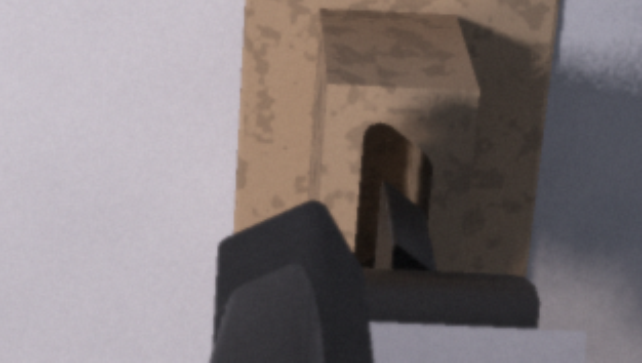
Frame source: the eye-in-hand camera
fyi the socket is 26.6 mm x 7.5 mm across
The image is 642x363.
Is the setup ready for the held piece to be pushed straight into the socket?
Yes. It's lined up and straight, so guide it straight in.
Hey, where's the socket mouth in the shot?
(390, 237)
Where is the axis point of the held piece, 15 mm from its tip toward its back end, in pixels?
(404, 334)
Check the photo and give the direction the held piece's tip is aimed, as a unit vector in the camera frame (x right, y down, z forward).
[0.01, -0.31, 0.95]
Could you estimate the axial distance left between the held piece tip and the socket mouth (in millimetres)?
0.8 mm
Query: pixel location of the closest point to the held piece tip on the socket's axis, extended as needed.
(391, 241)
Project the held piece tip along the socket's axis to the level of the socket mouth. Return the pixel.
(389, 243)
